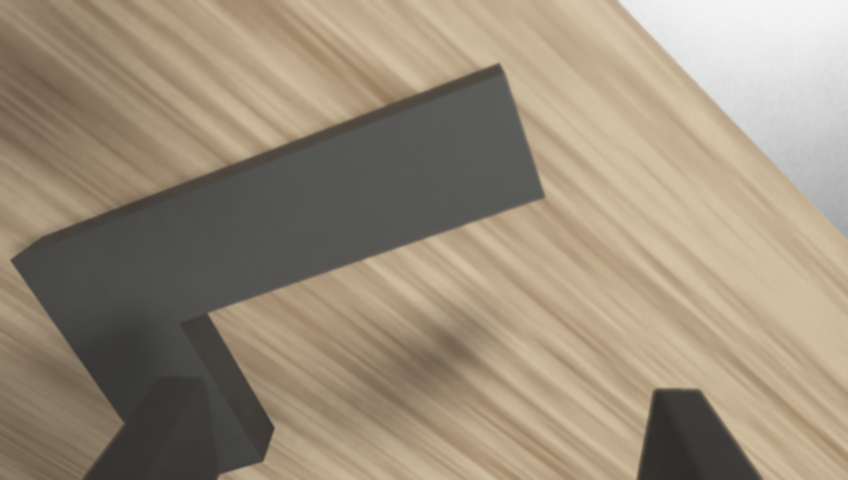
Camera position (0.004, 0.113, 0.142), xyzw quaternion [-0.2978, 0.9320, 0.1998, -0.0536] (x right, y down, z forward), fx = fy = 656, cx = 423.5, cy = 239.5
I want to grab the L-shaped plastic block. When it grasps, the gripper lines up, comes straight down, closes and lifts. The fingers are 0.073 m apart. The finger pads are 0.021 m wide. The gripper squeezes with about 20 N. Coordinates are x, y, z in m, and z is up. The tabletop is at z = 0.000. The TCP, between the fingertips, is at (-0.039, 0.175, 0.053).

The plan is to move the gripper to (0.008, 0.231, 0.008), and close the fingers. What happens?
It's held firmly, and lifts cleanly.
